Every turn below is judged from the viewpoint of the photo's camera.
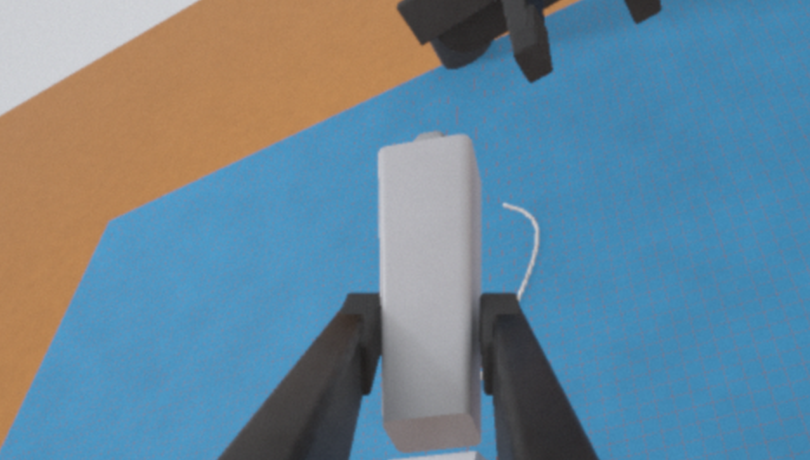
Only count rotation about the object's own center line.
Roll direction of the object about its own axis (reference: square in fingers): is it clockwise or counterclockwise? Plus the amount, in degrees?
11° counterclockwise
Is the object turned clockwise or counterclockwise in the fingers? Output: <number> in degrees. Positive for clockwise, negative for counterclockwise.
-11
